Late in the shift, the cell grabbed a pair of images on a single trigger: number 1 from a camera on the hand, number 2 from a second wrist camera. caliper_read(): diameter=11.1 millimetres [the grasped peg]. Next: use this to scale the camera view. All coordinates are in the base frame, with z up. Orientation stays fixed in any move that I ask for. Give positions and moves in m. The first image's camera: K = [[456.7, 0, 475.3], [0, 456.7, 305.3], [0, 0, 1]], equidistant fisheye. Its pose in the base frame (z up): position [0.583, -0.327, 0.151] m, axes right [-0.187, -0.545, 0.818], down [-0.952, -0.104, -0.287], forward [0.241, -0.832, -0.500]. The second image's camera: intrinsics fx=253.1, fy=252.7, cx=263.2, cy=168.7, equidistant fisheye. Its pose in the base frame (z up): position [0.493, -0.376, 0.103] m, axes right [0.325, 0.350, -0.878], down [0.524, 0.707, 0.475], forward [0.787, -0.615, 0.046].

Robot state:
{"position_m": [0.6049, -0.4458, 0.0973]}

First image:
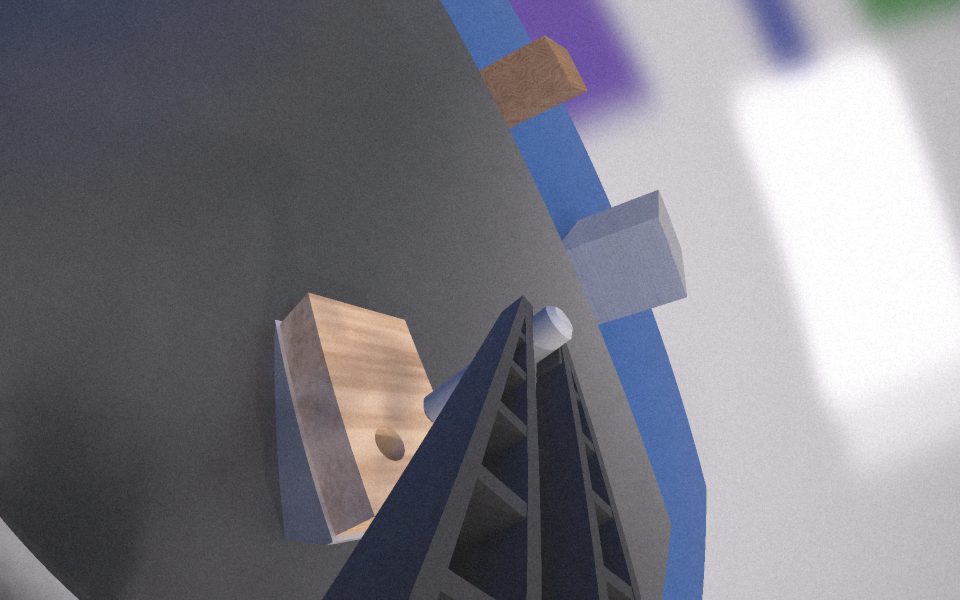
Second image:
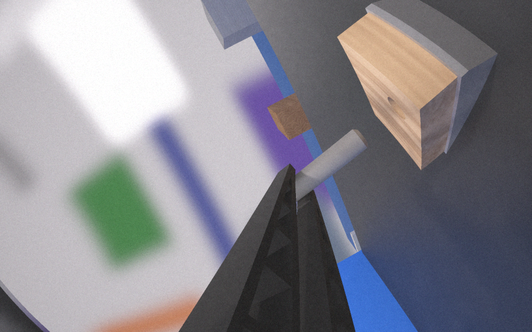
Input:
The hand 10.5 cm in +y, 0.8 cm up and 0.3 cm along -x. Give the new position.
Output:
[0.6019, -0.3408, 0.1053]
